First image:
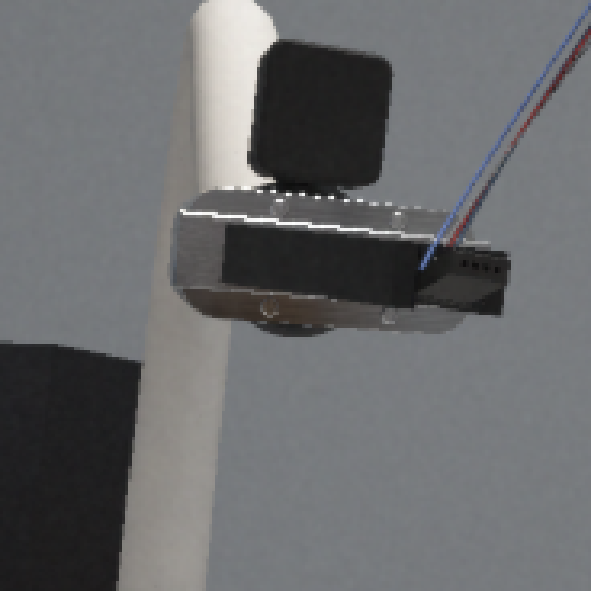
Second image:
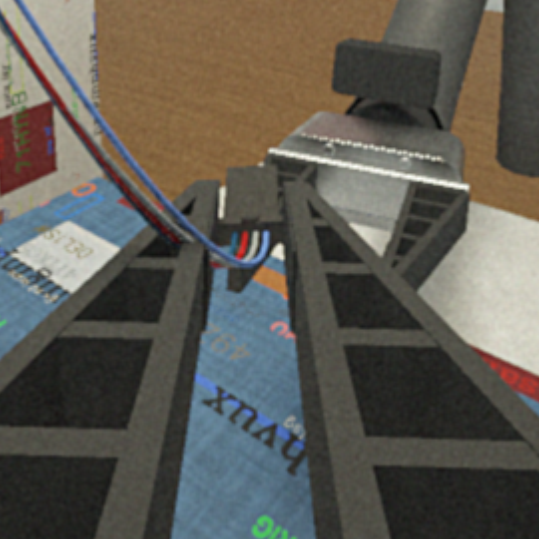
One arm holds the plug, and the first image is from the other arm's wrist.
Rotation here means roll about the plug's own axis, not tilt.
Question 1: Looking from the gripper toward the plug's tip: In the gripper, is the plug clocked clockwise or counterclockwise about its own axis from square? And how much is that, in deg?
5° counterclockwise
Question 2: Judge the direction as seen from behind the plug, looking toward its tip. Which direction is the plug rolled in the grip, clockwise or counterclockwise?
Counterclockwise
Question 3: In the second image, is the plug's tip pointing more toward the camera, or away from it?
Away
